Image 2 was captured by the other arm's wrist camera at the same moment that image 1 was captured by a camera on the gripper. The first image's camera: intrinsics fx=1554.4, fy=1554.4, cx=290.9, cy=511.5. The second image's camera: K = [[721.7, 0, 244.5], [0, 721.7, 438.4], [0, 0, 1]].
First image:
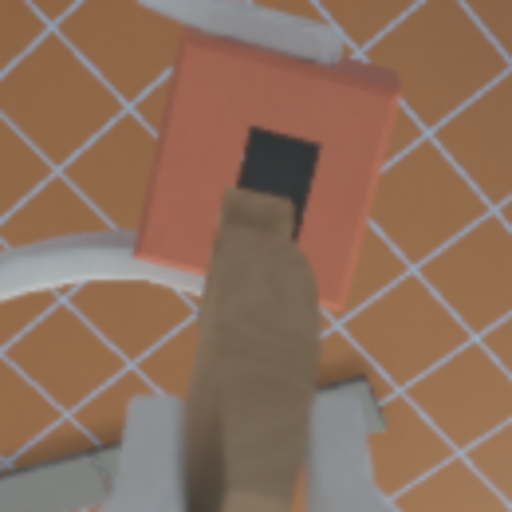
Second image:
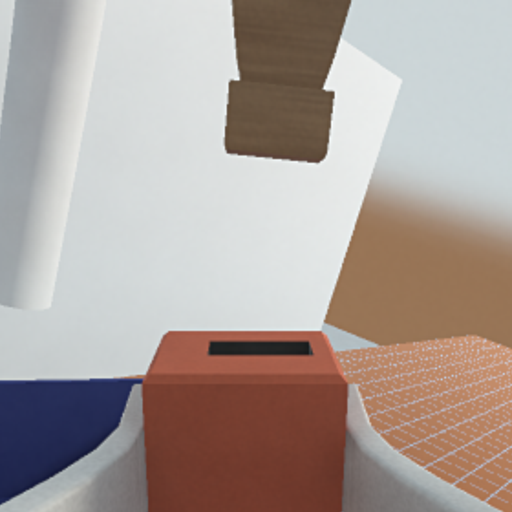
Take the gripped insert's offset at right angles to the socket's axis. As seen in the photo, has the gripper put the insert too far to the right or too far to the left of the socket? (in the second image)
It has put it too far to the right.
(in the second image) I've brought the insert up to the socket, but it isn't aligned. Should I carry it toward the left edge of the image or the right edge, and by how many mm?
The left edge, 1.9 mm
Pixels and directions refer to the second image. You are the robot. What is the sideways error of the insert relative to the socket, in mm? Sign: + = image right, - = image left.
+1.9 mm
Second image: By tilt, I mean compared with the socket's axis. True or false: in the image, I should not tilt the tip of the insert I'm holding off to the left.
True
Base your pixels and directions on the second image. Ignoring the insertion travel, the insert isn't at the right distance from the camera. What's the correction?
Move it farther from the camera.
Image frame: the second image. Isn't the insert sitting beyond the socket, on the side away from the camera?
No
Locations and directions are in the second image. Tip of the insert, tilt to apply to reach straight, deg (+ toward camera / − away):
-6°
